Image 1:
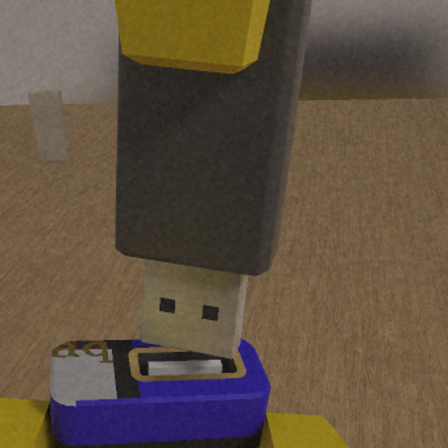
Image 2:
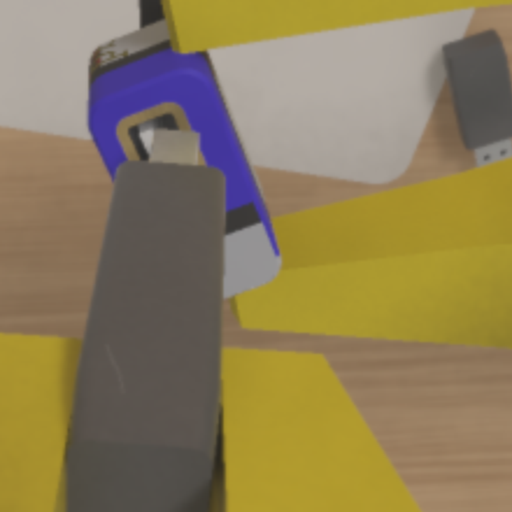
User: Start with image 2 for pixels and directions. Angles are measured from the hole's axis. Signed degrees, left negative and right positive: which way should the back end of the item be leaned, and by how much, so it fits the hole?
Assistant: +6°
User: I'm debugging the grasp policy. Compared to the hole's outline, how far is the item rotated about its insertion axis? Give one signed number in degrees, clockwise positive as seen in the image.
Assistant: 25°
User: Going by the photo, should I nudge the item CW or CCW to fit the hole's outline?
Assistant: Nudge it 25° CCW.
